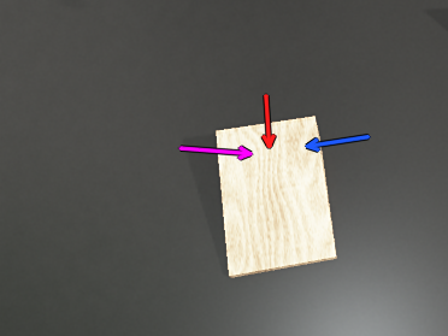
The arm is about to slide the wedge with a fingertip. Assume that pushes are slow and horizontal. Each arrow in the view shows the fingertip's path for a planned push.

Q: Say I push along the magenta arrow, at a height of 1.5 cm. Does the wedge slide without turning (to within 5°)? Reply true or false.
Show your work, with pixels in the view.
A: The push goes from (181, 148) to (250, 153).
In the view, it goes mostly right.
The center of mass is at (275, 181). Projected to the push's height, it's at (271, 173).
The push's line passes above the center of mass.
Pushing right, above the center of mass, turns it clockwise.
Answer: false
